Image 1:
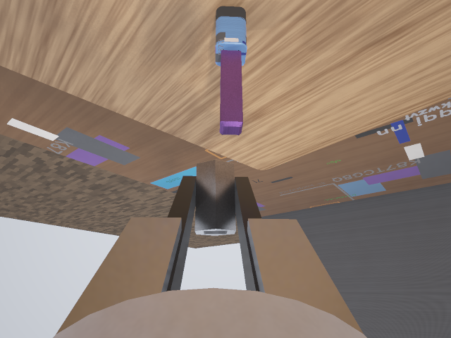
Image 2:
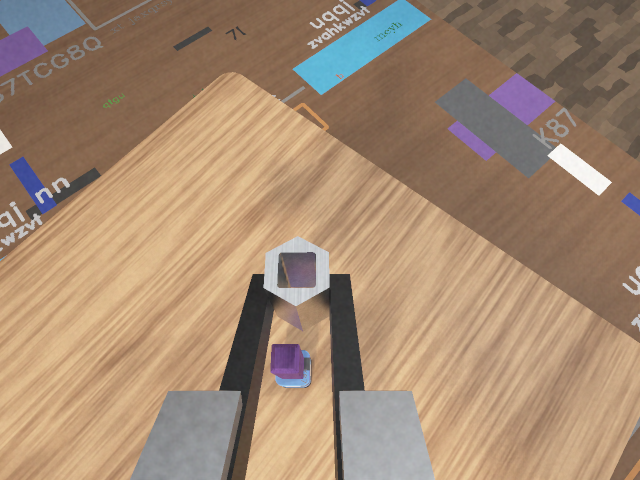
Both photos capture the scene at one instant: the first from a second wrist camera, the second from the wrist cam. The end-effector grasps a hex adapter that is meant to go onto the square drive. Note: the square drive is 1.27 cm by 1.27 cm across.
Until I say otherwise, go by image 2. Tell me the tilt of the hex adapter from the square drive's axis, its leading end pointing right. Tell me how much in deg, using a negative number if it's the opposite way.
1
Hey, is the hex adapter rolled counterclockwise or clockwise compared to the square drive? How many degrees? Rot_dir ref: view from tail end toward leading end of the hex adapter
0°
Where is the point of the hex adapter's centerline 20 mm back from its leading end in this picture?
(300, 287)
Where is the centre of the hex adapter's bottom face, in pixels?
(303, 301)
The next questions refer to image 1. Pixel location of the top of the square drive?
(231, 130)
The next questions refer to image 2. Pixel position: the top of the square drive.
(284, 357)
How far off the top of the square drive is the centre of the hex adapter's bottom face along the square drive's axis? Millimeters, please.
12.6 mm
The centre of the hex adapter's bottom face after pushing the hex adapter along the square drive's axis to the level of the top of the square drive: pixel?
(304, 308)
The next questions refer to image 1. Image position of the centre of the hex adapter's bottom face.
(215, 167)
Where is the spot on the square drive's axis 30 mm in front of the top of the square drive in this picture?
(231, 180)
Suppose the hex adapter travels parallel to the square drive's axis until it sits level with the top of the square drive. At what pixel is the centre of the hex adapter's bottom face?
(215, 149)
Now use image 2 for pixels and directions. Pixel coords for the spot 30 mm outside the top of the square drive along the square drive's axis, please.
(278, 350)
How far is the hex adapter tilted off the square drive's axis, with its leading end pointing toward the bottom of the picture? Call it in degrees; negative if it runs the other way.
3
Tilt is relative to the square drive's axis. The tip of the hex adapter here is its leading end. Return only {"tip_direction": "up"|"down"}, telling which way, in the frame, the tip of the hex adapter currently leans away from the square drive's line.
{"tip_direction": "down"}
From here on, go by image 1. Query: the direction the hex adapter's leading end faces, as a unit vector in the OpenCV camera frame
[-0.02, -0.93, 0.36]
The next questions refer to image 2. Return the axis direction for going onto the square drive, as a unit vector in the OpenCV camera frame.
[0.00, 0.38, 0.93]
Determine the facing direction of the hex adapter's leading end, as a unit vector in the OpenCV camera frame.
[0.02, 0.42, 0.91]
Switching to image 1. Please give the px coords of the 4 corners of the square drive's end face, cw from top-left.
(222, 125), (241, 125), (239, 135), (221, 135)
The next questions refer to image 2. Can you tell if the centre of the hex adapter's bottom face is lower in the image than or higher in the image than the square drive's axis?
Higher
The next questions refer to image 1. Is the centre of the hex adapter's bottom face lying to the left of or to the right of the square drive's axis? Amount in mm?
Left, 9.1 mm
